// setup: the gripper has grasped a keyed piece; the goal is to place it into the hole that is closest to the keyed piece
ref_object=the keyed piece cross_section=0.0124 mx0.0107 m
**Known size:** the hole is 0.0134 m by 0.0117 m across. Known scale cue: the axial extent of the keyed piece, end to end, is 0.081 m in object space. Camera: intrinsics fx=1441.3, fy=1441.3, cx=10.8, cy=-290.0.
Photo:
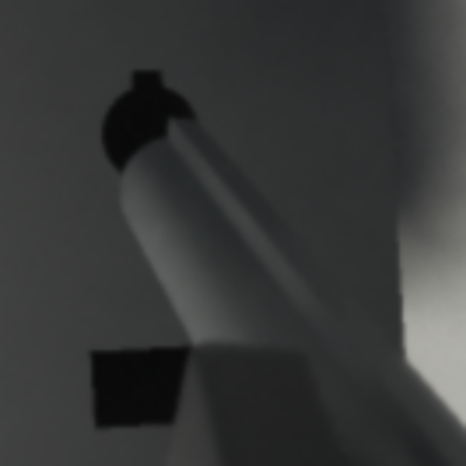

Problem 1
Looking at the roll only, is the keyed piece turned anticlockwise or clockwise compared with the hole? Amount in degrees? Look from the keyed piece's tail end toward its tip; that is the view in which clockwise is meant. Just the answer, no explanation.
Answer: 11.7 deg clockwise
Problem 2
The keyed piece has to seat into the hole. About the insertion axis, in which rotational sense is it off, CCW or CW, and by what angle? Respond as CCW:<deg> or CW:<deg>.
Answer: CW:11.7
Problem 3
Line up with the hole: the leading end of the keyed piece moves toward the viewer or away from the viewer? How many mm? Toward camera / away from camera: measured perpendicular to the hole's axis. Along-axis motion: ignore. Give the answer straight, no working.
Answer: 1.8 mm away
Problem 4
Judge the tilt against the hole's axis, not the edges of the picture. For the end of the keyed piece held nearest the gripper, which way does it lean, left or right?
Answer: right
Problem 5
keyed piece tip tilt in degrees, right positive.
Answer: -5.3
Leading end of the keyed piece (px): (173, 191)
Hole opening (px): (150, 134)
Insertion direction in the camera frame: [0.01, 0.03, 1.00]
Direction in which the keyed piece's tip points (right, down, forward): [-0.09, 0.03, 1.00]
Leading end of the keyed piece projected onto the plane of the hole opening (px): (148, 119)
